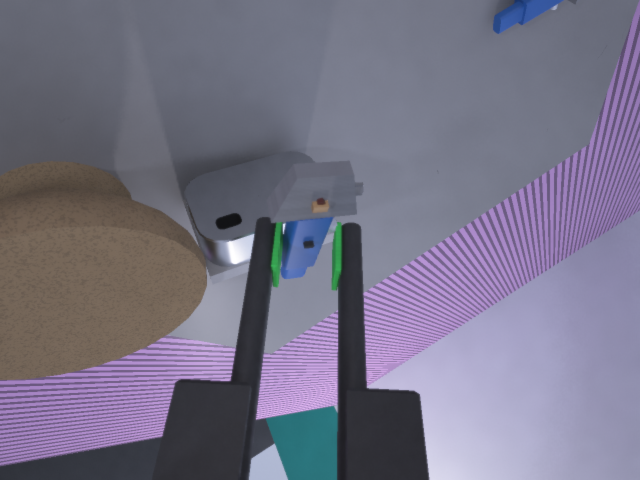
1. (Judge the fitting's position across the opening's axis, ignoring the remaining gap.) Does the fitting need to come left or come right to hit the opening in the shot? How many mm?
Left, 21.7 mm

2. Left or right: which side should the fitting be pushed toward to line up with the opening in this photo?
left

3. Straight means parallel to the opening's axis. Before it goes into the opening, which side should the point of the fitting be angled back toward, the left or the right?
It should be angled back toward the right.

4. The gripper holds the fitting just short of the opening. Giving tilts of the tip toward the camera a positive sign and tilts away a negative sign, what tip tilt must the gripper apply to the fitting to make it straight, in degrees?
+7.2°

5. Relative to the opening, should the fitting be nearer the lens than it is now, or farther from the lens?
Farther

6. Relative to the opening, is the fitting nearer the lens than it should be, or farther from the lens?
Nearer

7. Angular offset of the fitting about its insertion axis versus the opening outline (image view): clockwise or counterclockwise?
clockwise

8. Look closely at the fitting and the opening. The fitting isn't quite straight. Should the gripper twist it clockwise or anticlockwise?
anticlockwise

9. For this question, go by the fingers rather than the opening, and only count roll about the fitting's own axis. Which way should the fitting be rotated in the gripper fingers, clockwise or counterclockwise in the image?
Clockwise
